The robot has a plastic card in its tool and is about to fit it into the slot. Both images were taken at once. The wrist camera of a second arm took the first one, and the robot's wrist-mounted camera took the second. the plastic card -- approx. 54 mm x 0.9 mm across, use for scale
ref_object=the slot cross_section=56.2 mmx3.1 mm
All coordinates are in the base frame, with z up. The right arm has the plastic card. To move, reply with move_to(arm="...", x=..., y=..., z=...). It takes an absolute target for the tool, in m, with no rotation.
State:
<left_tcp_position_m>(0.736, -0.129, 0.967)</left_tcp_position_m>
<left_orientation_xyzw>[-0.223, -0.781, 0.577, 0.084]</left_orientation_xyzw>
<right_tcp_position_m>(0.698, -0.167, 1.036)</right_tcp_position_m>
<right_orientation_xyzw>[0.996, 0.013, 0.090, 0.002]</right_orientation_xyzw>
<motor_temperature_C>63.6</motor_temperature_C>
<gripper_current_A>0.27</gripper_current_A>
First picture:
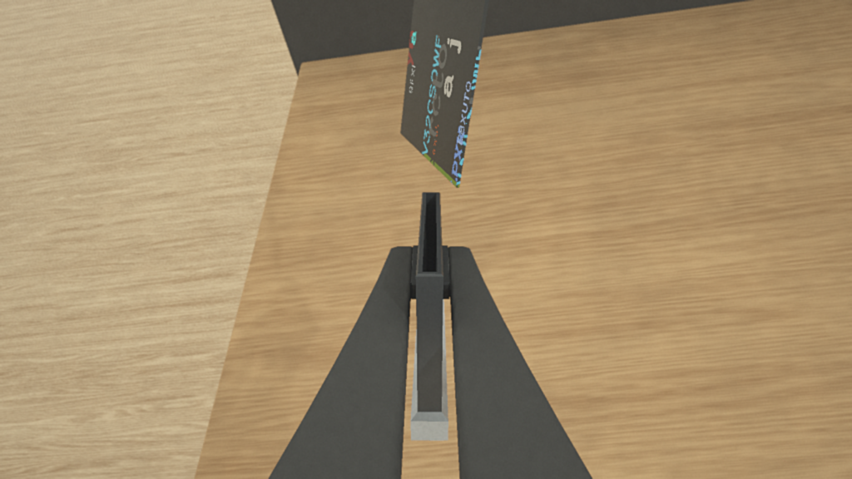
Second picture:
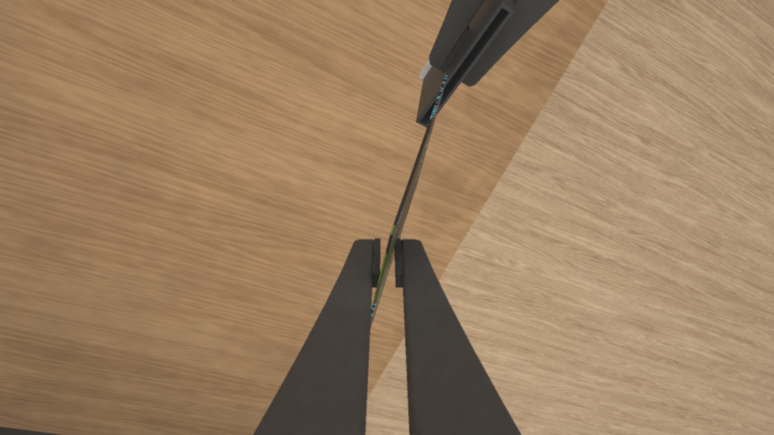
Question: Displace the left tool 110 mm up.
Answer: move_to(arm="left", x=0.736, y=-0.129, z=1.077)
